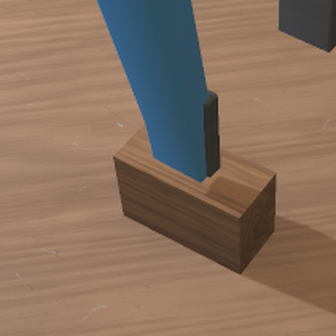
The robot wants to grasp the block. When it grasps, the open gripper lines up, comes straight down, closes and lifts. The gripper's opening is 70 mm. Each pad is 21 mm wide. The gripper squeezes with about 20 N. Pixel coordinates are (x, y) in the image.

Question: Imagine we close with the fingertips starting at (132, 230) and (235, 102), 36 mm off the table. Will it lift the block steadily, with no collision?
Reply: No.
